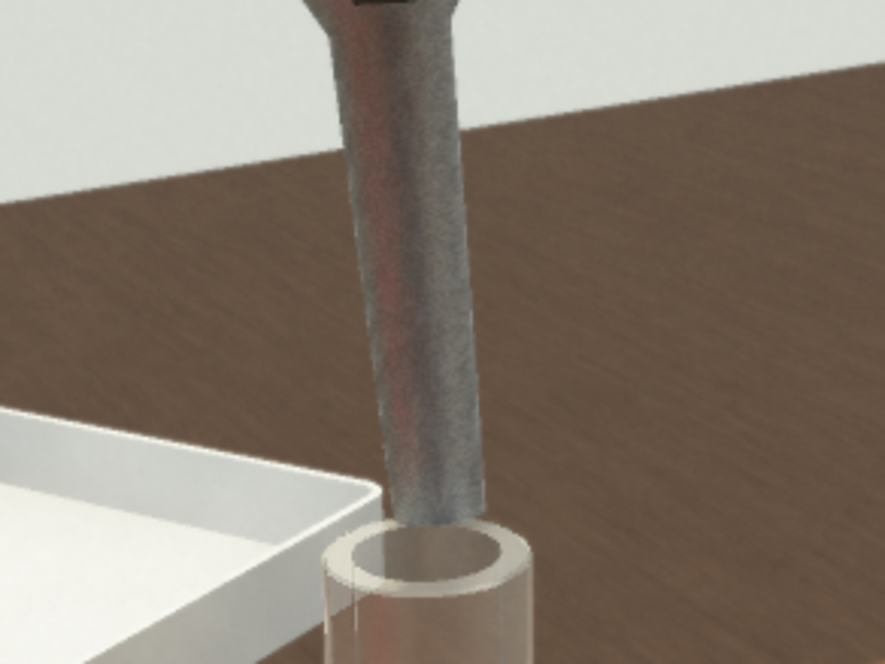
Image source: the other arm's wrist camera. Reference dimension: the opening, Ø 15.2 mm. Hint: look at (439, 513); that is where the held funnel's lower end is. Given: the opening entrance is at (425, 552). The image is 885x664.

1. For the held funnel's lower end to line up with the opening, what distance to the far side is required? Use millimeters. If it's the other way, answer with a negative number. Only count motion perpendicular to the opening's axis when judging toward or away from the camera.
-8.7
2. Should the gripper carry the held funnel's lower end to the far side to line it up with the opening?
No
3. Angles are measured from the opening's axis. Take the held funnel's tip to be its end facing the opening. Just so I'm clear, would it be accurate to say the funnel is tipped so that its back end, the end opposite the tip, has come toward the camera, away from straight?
No
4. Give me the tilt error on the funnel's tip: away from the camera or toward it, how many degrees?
Toward the camera, 7°
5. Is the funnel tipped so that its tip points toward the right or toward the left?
Its tip points toward the right.
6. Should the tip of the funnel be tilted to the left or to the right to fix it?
The tip should be tilted to the left.
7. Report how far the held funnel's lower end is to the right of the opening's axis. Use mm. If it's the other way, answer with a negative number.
1.5
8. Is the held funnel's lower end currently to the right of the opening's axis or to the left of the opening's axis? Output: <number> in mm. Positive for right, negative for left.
1.5
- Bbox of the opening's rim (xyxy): [351, 525, 500, 581]
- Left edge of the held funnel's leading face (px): (393, 518)
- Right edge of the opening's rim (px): (501, 550)
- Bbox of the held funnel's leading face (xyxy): [394, 500, 485, 526]
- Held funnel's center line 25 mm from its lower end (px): (415, 276)
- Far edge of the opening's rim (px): (425, 525)
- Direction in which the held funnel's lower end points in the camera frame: [0.14, 0.94, 0.32]
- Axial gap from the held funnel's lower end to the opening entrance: 0.8 mm
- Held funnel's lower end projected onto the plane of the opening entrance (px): (439, 520)
